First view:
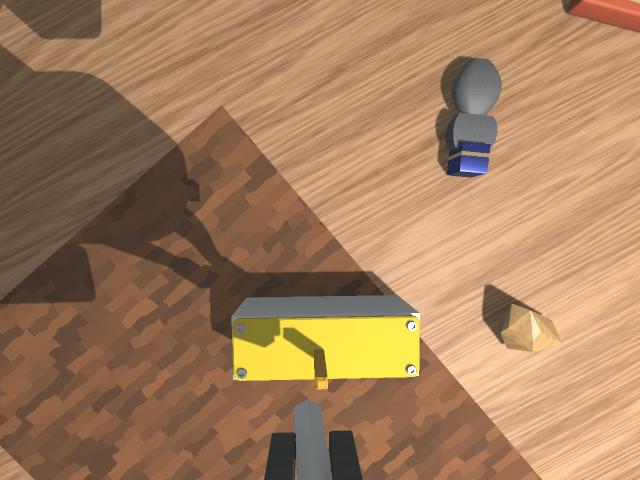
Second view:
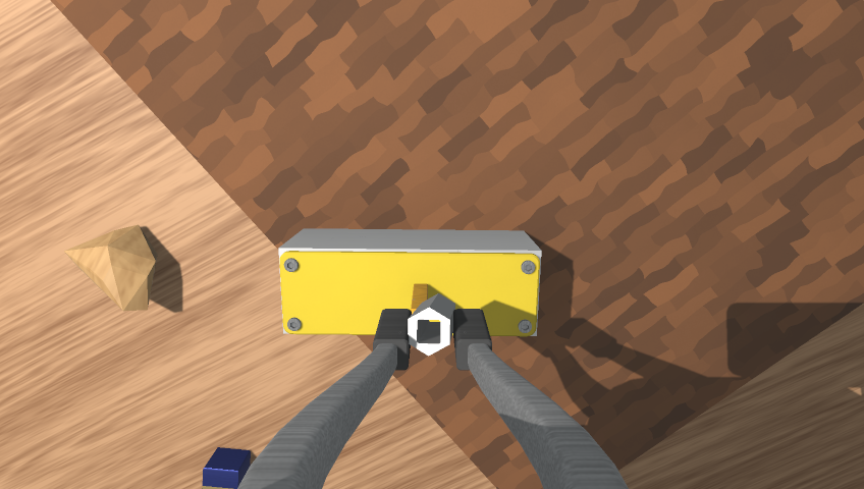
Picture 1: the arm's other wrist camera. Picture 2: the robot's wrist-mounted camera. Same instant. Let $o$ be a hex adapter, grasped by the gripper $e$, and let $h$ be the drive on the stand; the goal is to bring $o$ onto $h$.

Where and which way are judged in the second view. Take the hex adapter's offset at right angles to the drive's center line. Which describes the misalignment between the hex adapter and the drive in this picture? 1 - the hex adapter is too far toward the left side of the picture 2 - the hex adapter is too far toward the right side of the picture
2
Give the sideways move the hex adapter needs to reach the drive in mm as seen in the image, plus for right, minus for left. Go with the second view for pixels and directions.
-7.1 mm
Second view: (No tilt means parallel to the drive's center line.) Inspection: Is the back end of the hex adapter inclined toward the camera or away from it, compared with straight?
The back end is inclined 12° toward the camera.
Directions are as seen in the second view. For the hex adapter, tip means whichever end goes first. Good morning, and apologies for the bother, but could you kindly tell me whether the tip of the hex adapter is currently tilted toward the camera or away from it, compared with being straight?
Away
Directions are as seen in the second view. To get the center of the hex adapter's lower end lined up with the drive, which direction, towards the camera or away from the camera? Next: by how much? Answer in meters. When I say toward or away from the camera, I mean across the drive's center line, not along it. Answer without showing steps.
0.0063 m away
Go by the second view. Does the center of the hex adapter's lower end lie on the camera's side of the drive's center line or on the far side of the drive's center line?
Camera's side
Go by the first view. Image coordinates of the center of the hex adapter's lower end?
(307, 411)
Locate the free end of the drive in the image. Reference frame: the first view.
(321, 384)
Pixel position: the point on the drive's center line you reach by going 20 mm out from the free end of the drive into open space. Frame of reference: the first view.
(323, 410)
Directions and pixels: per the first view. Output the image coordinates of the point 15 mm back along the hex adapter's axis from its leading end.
(310, 441)
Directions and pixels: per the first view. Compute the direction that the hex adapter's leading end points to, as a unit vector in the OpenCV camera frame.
[-0.11, -0.26, 0.96]
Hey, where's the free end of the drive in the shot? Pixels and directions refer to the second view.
(418, 317)
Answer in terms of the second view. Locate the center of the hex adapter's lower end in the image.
(438, 312)
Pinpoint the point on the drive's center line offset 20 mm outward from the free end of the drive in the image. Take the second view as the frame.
(417, 338)
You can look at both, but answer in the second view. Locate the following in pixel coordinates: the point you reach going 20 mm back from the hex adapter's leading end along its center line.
(433, 321)
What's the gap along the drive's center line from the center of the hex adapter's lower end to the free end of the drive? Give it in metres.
0.0112 m
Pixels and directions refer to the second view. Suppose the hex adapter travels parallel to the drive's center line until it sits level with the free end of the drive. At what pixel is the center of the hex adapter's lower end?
(438, 302)
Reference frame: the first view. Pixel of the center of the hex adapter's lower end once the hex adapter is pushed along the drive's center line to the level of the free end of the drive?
(307, 397)
